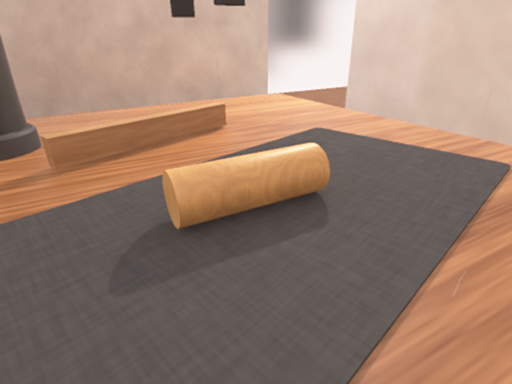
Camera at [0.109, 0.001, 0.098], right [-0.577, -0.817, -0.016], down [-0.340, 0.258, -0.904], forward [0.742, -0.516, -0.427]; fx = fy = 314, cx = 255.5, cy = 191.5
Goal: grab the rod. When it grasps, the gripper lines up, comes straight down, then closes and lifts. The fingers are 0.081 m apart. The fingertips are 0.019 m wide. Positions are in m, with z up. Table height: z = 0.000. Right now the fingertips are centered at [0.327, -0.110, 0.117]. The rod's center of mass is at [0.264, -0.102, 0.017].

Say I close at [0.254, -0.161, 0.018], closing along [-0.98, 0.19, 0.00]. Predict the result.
It slips out as the fingers close.
